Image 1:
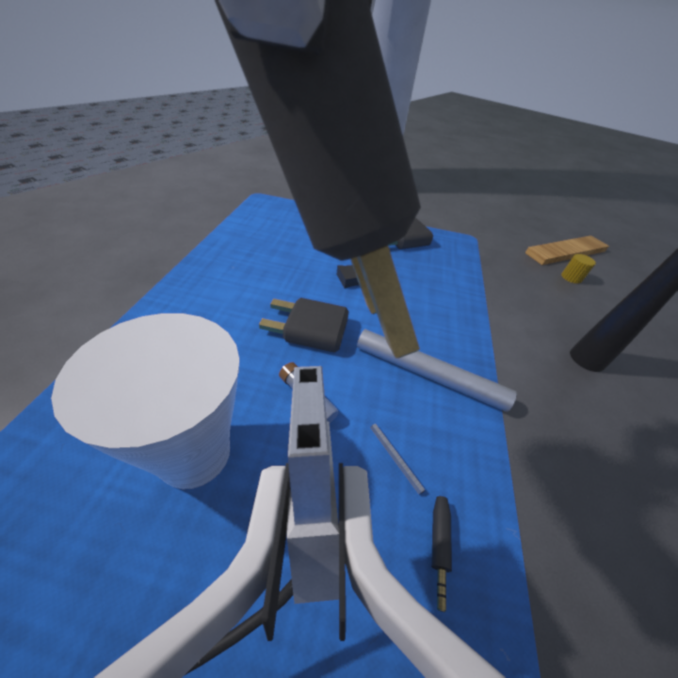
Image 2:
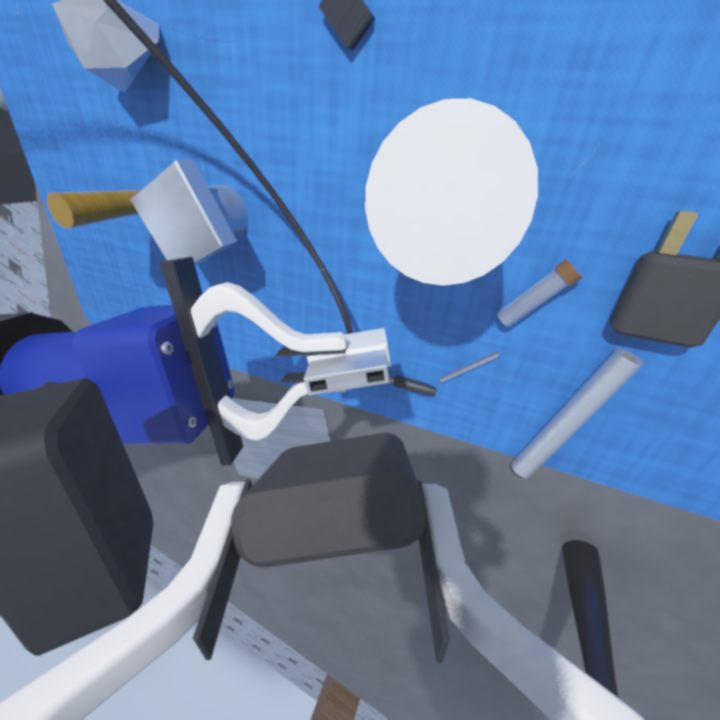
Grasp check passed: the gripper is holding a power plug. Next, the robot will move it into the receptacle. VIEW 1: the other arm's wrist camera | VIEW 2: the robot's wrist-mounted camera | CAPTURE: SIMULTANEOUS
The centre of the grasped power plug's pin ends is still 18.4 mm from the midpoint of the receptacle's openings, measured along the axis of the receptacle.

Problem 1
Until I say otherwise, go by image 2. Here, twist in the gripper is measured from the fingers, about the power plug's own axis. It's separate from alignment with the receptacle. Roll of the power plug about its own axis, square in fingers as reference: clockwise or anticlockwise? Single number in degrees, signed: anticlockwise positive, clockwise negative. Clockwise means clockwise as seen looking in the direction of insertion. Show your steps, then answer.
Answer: Across its leading end, its midline runs from [306, 453] to [387, 440]
Square in the fingers, that would run from [305, 446] to [387, 447]
So it's rolled about 10° anticlockwise
Answer: 10
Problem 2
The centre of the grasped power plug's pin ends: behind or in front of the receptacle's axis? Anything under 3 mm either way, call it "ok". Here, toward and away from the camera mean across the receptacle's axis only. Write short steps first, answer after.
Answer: Image 2: leading end at [346, 446], receptacle at [346, 381]
Image 1: leading end at [388, 325], receptacle at [308, 401]
Let g be the gap along the axis, d the offset away from image 2's camera, and s the offset to the right in image 2
s ≈ 2.3 mm
In image 2 it looks 22.5 mm out along the axis: 0.42 g + 0.91 d - 0.02 s = 22.5
In image 1 it looks 13.4 mm out along the axis: 0.81 g - 0.18 d + 0.55 s = 13.4
Solving: g = 18.6 mm, d = 16.2 mm
Answer: Behind
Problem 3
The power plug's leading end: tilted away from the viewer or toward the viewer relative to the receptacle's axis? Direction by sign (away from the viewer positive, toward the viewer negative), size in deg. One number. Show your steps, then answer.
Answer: Leading end at [346, 446]
50 mm back along its center line: [329, 513]
If it were straight, that would be at [335, 587]
The difference has a component of 60.3 px toward the viewer
At about 3.5 px/mm, that's 60.3 / 3.5 = 17.2 mm
Its back end leans asin(17.2 / 50) = 20° that way, so its leading end points away from the viewer
Answer: 20
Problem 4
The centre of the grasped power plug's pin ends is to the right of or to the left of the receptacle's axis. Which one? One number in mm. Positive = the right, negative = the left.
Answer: 2.3
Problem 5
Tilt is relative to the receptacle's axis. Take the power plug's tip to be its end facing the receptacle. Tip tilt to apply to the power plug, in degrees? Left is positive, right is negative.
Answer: +3°
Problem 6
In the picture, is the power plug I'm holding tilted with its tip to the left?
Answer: No
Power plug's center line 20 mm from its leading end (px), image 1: [353, 222]
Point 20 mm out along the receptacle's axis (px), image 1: [303, 316]
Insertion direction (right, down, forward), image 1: [0.01, 0.90, 0.43]
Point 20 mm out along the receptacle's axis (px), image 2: [343, 407]
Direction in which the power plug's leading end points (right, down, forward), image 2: [0.04, -0.03, 1.00]
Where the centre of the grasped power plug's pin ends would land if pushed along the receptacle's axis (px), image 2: [348, 418]
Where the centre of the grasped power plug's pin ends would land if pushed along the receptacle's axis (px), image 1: [383, 403]
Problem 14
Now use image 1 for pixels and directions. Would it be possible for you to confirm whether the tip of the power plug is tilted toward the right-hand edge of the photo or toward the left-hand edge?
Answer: It is tilted toward the right-hand edge.
